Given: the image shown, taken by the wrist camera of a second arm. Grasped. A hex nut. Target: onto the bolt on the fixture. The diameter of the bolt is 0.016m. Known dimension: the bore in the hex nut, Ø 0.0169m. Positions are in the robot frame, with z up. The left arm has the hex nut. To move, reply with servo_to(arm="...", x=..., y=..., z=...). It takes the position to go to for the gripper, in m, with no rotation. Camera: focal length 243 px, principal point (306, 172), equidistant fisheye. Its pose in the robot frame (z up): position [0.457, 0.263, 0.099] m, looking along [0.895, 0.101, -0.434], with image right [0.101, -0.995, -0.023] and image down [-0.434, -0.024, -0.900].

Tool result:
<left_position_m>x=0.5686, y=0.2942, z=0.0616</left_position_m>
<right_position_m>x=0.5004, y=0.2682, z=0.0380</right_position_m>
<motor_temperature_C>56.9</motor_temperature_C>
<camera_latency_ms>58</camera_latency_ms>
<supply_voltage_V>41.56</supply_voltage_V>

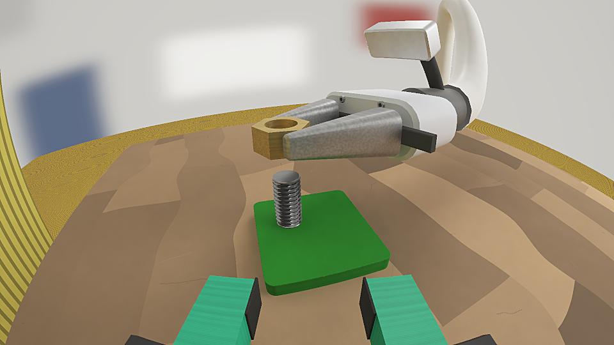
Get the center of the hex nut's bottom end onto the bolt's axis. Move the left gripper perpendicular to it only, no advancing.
servo_to(arm="left", x=0.5694, y=0.2932, z=0.0616)
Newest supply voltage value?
41.56 V
